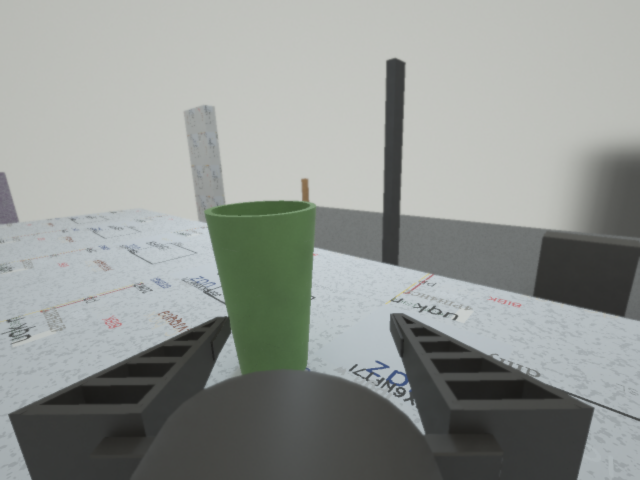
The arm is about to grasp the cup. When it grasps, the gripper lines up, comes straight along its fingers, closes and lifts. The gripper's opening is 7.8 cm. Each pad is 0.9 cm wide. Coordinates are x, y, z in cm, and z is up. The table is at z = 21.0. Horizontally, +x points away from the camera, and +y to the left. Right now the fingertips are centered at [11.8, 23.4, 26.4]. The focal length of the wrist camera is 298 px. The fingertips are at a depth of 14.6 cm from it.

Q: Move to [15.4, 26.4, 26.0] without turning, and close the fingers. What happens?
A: It's held firmly, and lifts cleanly.

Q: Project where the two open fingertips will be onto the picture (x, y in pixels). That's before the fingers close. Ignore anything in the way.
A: [199, 300] and [326, 297]

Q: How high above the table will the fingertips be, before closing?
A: 5.0 cm

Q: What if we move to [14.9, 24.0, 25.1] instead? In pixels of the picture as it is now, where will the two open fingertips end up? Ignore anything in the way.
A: [238, 317] and [368, 314]

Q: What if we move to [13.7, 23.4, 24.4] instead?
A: [244, 337] and [380, 335]
